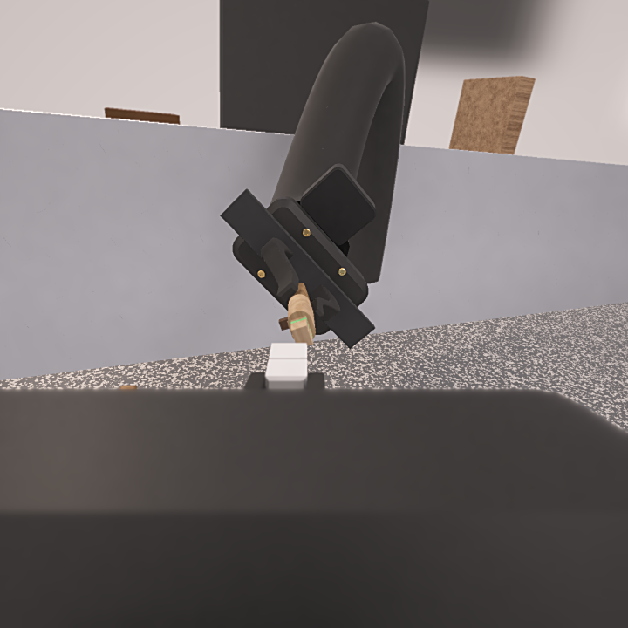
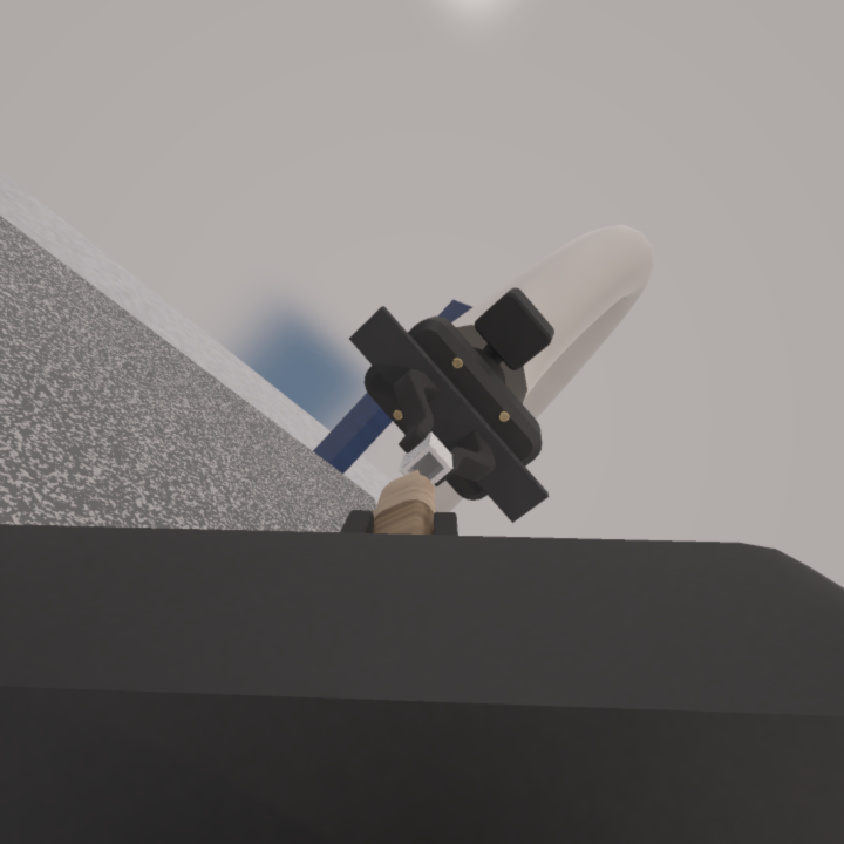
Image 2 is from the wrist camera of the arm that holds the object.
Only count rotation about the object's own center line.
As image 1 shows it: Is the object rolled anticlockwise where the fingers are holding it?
no
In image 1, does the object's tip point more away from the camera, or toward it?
toward
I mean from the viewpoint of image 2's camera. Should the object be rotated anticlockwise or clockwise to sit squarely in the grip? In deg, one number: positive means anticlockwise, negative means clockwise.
-25.0
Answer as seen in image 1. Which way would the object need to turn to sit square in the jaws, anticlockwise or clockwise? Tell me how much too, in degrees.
anticlockwise, 25.0 degrees
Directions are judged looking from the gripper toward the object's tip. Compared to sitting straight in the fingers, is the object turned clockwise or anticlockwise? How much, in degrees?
anticlockwise, 25.0 degrees
